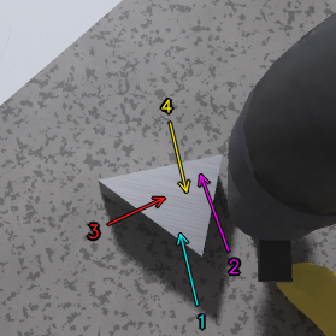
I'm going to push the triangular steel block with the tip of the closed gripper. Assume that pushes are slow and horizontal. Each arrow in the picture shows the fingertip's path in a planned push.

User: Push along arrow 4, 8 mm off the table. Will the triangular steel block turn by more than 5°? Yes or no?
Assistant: Yes
